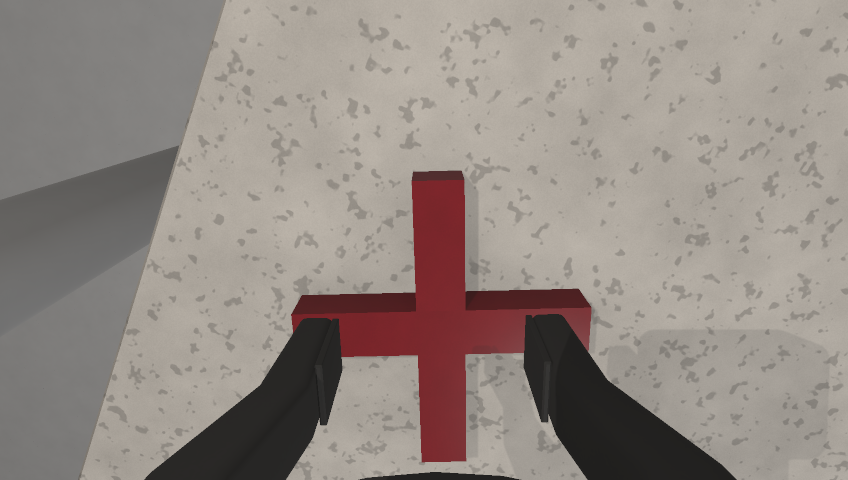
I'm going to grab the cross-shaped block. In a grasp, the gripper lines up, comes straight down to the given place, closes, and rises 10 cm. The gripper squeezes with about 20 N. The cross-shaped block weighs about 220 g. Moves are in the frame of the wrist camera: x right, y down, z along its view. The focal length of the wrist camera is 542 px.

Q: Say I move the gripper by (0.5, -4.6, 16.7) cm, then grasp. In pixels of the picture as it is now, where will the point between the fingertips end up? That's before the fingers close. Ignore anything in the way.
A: (436, 205)

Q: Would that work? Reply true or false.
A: true
